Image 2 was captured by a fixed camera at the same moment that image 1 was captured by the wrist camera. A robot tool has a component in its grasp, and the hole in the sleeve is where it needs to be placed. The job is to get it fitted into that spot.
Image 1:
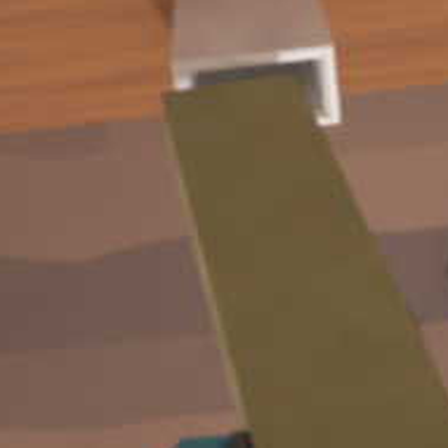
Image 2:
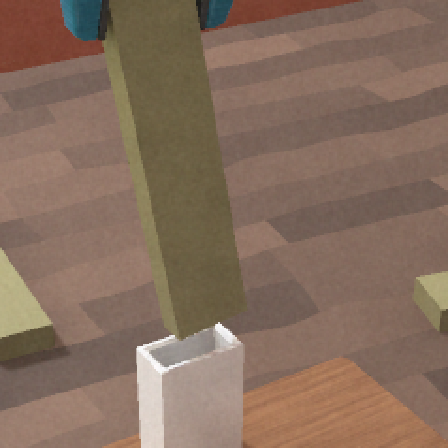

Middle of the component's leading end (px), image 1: [231, 109]
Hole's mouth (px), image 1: [257, 93]
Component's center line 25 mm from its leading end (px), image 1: [257, 182]
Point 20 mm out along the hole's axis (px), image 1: [263, 140]
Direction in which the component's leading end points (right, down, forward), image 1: [-0.29, -0.53, 0.80]
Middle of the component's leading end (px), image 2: [205, 318]
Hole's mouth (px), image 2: [189, 345]
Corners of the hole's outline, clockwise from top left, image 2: [147, 348], [214, 325], [231, 341], [164, 366]
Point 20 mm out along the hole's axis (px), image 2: [188, 287]
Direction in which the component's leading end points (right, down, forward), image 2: [0.17, 0.77, 0.61]
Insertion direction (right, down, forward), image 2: [0.02, 0.77, 0.64]
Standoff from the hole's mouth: 8.5 mm
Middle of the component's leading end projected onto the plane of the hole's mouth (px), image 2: [205, 342]
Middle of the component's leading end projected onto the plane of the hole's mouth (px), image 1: [229, 90]

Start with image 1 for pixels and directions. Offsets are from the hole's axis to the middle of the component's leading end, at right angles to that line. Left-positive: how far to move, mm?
-4.8 mm

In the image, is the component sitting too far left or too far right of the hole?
Left

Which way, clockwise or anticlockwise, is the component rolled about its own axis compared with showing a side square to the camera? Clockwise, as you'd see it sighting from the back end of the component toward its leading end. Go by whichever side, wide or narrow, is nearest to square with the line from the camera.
Clockwise

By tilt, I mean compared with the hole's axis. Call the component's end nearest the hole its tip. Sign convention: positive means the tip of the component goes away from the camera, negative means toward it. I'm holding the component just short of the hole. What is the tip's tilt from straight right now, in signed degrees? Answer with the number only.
-5

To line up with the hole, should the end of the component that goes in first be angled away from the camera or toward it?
away

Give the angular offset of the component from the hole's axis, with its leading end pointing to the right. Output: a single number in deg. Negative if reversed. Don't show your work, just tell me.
-7

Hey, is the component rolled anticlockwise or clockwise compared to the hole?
Clockwise

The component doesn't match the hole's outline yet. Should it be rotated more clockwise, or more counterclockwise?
It should be rotated more counterclockwise.

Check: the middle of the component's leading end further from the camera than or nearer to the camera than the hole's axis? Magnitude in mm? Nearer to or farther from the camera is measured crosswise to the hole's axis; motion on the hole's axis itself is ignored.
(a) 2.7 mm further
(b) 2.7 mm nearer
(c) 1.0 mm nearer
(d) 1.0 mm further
c

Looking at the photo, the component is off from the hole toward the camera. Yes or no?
Yes
